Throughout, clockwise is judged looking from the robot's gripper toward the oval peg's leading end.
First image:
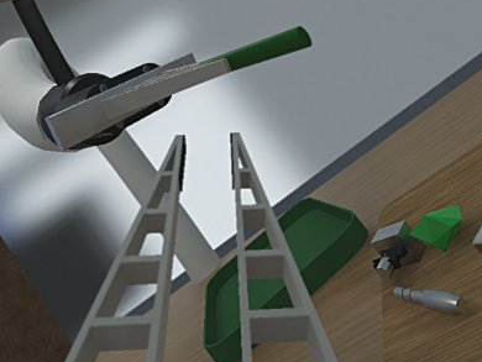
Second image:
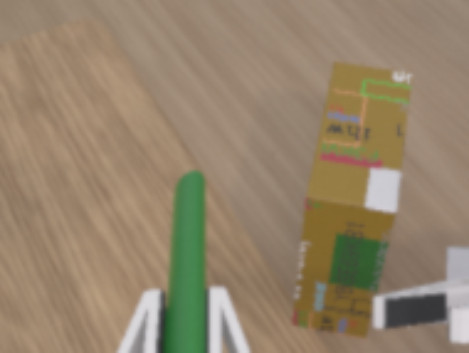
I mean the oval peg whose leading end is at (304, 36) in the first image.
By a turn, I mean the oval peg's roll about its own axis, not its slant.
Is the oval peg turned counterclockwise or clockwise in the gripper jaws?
Clockwise
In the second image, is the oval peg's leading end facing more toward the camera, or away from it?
Away
